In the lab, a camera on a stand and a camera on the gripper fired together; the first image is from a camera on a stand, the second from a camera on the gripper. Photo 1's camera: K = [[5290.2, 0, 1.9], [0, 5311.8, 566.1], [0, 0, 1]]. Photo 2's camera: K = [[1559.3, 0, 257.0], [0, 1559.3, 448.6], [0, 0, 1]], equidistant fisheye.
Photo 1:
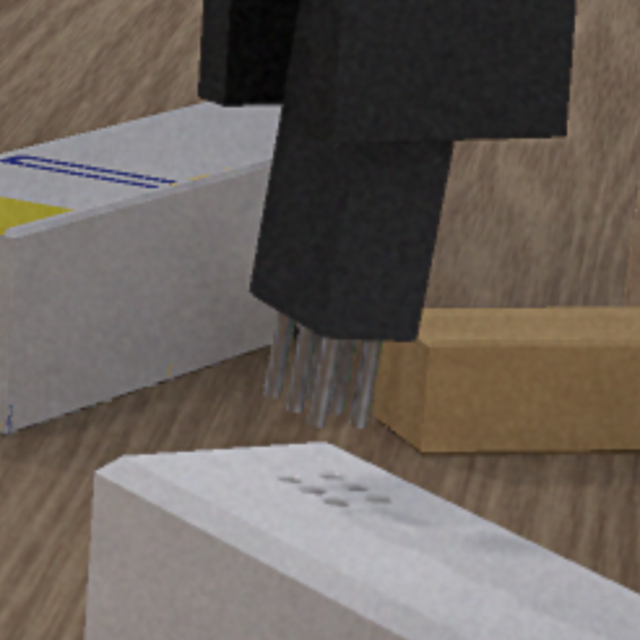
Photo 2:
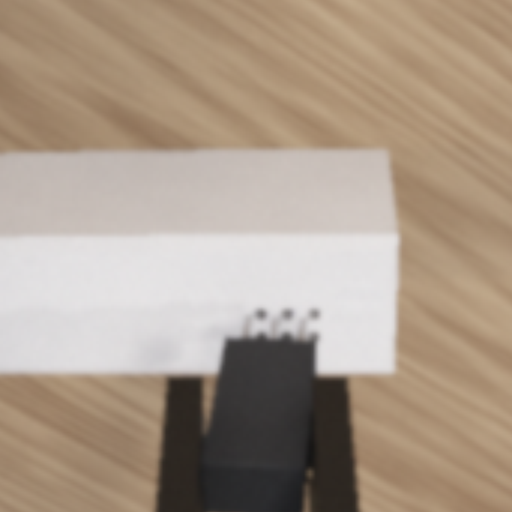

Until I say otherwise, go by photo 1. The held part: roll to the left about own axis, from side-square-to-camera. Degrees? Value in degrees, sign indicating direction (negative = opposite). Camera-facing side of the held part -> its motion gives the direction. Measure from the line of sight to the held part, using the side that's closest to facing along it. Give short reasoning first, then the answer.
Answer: Across its tip, its midline runs from (288, 410) to (340, 411)
Square to the camera, that would run from (285, 405) to (344, 416)
So it's rolled about 31° to the right
So: -31

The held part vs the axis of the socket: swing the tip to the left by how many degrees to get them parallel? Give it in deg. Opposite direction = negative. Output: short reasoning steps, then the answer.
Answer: Tip at (314, 410)
10 mm back along its center line: (338, 280)
If it were straight, that would be at (324, 278)
The difference has a component of 14.5 px to the right
At about 13.66 px/mm, that's 14.5 / 13.66 = 1.1 mm
Its rear end leans asin(1.1 / 10) = 6° that way, so its tip points to the left
So: -6

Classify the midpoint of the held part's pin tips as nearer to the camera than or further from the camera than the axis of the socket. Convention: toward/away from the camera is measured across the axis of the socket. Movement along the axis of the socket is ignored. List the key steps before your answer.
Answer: Photo 1: tip at (314, 410), socket at (334, 488)
Photo 2: tip at (275, 331), socket at (287, 326)
Let g be the gap along the axis, d the offset away from photo 1's camera, and s the offset to the right in photo 1
s ≈ -1.9 mm
In photo 1 it looks 5.6 mm out along the axis: 0.97 g + 0.25 d = 5.6
In photo 2 it looks -1.4 mm across the axis (right is positive): 0.87 d - 0.49 s = -1.4
Solving: g = 6.5 mm, d = -2.7 mm
So: nearer

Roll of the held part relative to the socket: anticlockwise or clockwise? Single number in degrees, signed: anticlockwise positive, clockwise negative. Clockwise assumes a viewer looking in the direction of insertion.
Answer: -1

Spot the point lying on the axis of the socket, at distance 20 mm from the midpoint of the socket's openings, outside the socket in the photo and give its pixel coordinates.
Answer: (354, 225)

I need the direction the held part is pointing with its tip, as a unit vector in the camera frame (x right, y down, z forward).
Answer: [-0.16, 0.95, 0.28]

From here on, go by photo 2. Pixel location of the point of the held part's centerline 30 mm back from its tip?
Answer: (254, 482)

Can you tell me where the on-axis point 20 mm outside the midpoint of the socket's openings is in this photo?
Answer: (285, 408)

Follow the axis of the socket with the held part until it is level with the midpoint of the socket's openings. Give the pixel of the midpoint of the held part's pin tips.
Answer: (276, 306)

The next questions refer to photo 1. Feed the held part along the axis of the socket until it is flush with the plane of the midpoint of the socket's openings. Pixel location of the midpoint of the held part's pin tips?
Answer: (308, 496)

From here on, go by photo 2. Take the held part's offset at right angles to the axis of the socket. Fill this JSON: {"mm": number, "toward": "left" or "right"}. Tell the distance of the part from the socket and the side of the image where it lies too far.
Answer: {"mm": 1.4, "toward": "left"}

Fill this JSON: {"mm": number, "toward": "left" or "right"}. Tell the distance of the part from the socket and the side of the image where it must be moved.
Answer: {"mm": 1.4, "toward": "right"}
